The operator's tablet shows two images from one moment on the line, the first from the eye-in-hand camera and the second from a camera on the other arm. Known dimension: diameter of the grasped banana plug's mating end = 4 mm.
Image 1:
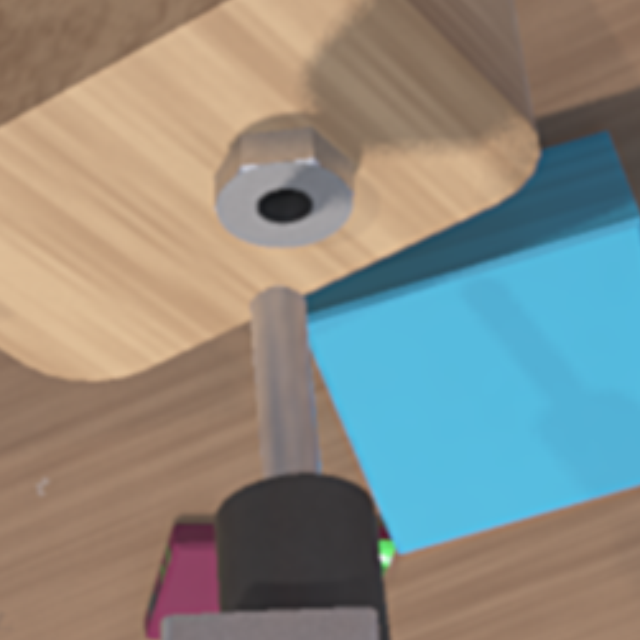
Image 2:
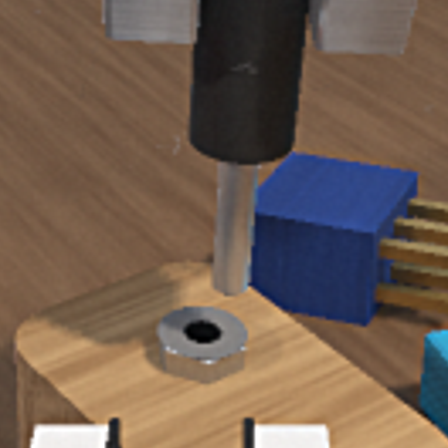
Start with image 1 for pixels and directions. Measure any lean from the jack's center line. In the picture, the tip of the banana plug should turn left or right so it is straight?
right
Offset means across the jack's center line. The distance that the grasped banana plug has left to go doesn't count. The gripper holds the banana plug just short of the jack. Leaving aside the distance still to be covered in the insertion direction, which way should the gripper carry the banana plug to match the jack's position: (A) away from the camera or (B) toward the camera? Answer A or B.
B
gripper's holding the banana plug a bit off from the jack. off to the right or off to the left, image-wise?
to the left
